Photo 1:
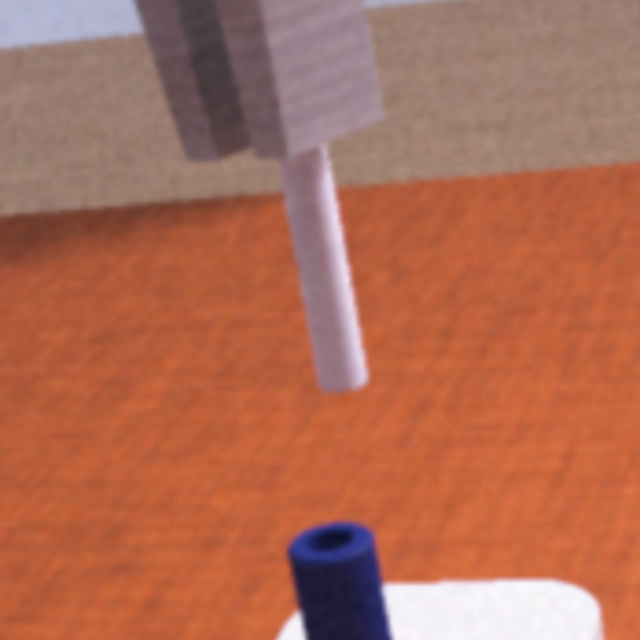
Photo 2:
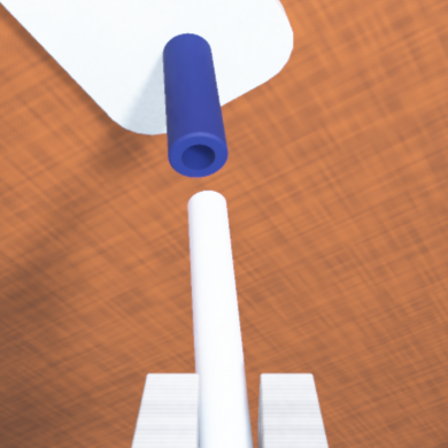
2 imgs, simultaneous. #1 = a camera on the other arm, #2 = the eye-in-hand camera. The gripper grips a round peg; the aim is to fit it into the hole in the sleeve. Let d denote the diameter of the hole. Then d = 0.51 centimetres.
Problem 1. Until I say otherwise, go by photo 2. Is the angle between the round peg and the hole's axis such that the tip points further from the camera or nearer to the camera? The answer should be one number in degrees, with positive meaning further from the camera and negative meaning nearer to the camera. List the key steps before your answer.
If it were straight, the round peg would be seen about 46° from end-on
It's seen about 44° from end-on
Its tail end leans 46 - 44 = 2° nearer to the camera, so its tip points further from the camera
So: +2

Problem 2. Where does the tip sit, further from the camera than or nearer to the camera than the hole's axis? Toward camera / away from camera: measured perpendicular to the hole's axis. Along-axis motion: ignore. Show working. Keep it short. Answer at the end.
Photo 2: tip at [206, 203], hole at [198, 157]
Photo 1: tip at [343, 385], hole at [329, 540]
Let g be the gap along the axis, d the offset away from photo 2's camera, and s the offset to the right in photo 2
s ≈ 0.4 mm
In photo 2 it looks 6.0 mm out along the axis: 0.67 g + 0.74 d = 6.0
In photo 1 it looks 15.2 mm out along the axis: 0.91 g - 0.29 d - 0.31 s = 15.2
Solving: g = 15.1 mm, d = -5.5 mm
So: Nearer

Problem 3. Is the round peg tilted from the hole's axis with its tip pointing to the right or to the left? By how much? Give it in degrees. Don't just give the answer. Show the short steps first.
Tip at [206, 203]
30 mm back along its center line: [224, 431]
If it were straight, that would be at [233, 435]
The difference has a component of 7.8 px to the left
At about 10.79 px/mm, that's 7.8 / 10.79 = 0.7 mm
Its tail end leans asin(0.7 / 30) = 1° that way, so its tip points to the right
So: Right, 1°
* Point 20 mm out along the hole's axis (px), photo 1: [295, 361]
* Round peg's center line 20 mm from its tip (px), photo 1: [309, 198]
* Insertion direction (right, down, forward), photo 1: [0.17, 0.93, 0.33]
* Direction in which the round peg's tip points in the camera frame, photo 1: [0.17, 0.94, 0.29]
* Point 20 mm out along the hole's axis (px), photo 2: [209, 261]
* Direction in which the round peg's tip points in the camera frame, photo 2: [-0.08, -0.58, 0.81]
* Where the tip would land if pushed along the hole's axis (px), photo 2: [198, 129]
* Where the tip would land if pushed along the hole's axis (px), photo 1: [368, 518]

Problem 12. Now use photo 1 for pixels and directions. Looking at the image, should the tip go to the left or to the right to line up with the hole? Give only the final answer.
Left

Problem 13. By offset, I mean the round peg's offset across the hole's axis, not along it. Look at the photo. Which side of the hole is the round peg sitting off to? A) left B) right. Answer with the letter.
B
